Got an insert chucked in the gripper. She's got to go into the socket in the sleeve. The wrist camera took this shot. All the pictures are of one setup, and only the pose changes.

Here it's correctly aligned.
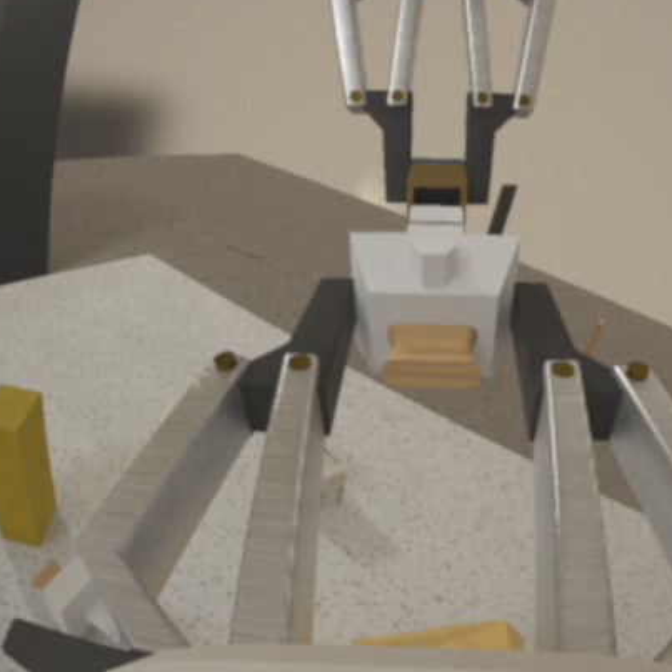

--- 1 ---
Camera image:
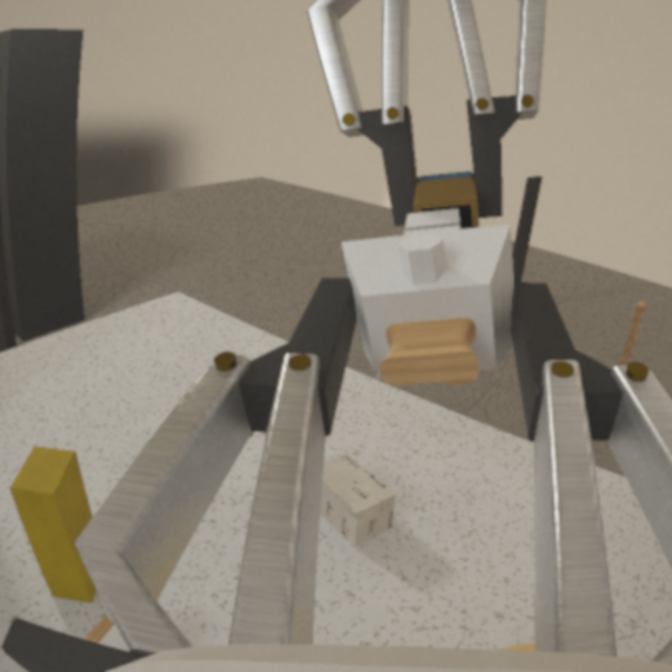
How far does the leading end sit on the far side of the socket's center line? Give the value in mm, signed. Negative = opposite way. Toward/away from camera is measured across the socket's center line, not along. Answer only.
0.6
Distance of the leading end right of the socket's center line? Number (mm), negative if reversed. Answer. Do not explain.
-3.8
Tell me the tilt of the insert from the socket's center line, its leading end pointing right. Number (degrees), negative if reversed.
0.3
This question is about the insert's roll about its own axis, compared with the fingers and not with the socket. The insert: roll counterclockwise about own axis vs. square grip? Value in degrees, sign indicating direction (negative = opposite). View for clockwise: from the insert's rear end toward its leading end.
7.9
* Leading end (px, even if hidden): (435, 233)
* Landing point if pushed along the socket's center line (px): (435, 231)

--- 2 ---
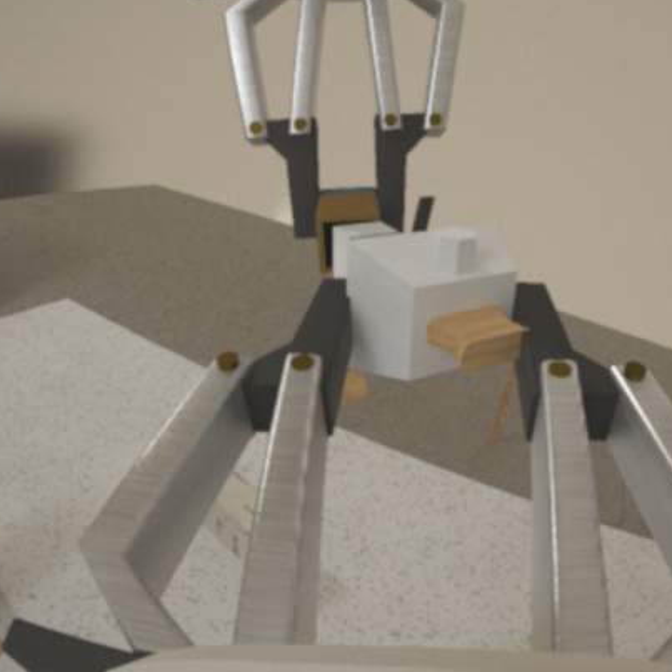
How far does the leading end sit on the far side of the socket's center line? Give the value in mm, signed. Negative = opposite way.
-0.5
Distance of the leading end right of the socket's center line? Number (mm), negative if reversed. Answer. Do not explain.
2.0
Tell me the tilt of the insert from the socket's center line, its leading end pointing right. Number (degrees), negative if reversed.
-23.9
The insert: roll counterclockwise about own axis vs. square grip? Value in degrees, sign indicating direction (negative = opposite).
-3.5
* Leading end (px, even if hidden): (355, 247)
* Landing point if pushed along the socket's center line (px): (355, 242)

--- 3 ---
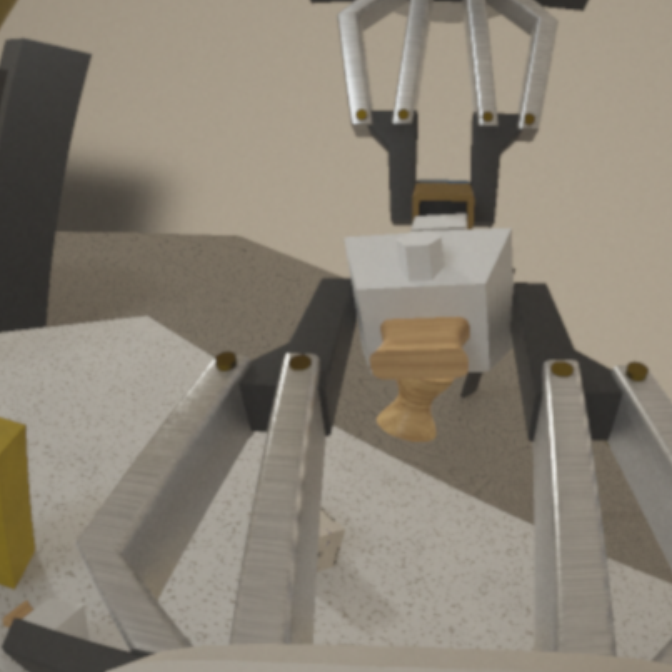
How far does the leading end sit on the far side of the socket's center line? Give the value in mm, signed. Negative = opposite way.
2.2
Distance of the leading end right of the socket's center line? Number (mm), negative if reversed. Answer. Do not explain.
0.0
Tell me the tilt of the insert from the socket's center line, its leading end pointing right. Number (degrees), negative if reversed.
4.0
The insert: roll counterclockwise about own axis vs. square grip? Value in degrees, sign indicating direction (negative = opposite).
6.3
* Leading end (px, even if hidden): (442, 238)
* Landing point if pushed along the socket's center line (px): (442, 230)

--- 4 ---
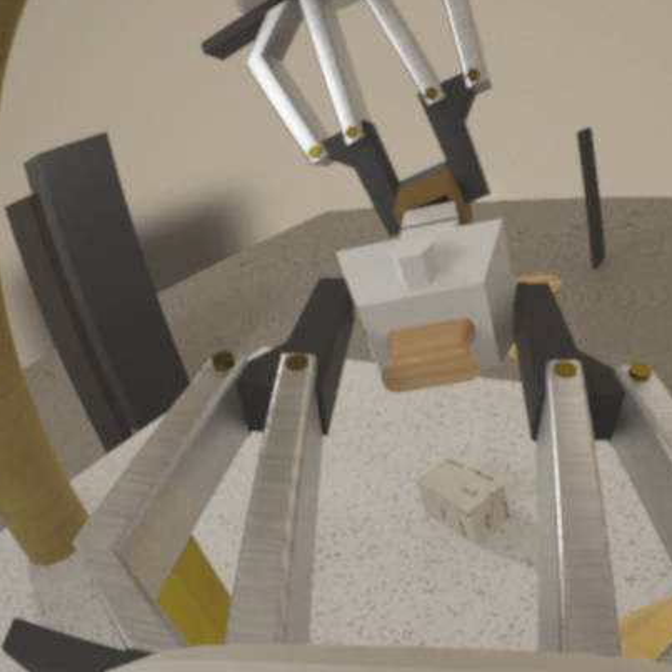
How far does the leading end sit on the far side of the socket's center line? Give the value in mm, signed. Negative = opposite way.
0.1
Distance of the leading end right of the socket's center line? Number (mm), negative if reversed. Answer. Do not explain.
0.1
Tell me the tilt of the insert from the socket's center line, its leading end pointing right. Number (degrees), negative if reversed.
0.5
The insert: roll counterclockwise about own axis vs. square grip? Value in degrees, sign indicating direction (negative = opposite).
14.0
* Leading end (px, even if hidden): (435, 228)
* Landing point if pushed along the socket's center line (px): (435, 225)

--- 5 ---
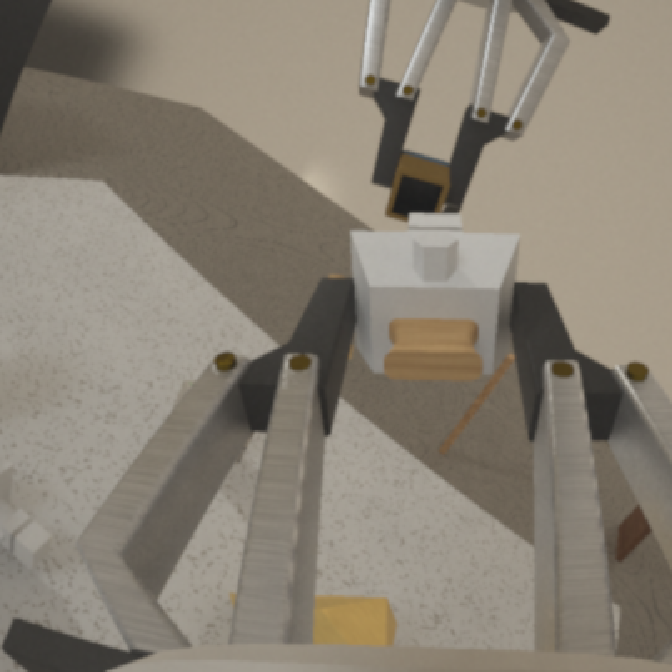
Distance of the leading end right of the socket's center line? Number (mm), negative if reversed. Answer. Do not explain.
7.0
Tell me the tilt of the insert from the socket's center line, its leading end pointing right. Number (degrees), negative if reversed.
-0.2
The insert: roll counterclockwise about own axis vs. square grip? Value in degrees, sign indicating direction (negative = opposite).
0.0
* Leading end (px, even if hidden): (434, 236)
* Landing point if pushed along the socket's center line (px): (435, 199)

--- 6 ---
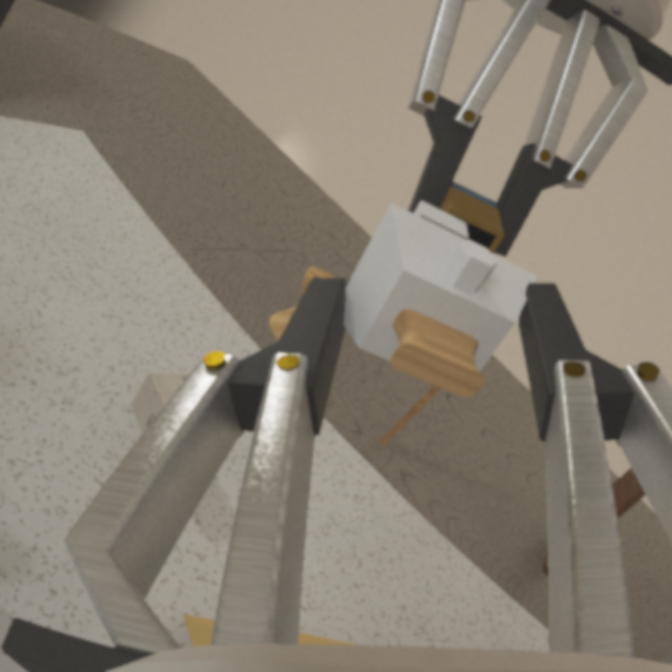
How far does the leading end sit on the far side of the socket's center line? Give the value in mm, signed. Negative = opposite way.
-6.6
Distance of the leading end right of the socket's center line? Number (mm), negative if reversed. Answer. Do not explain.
-10.2
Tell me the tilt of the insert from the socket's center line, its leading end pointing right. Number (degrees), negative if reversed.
-2.4
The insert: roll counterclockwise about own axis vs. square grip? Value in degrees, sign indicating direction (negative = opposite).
-27.6
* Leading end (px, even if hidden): (431, 231)
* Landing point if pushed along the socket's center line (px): (431, 227)

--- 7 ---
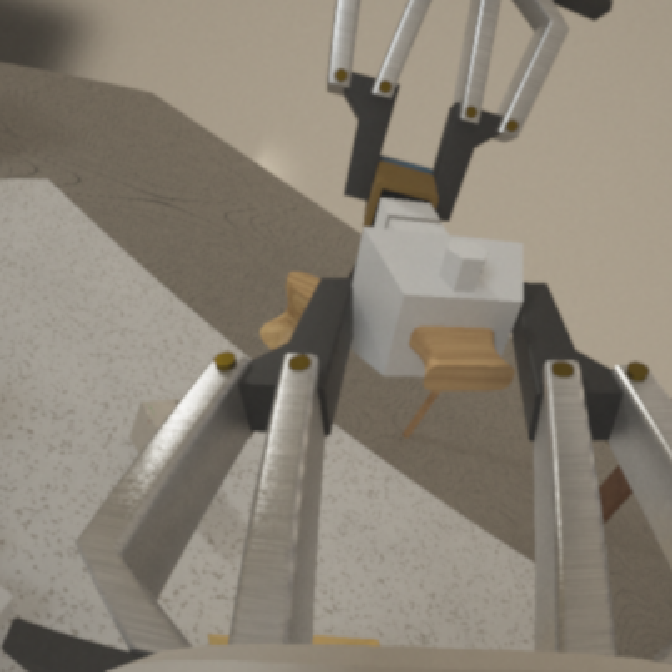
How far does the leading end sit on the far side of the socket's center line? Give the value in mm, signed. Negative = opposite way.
0.0
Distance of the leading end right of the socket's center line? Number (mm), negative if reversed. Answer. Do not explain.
0.0
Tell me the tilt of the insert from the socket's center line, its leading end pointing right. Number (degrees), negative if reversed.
-10.8
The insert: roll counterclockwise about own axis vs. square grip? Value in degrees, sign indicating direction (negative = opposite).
-13.1
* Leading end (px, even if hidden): (399, 222)
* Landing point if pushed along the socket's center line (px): (399, 216)
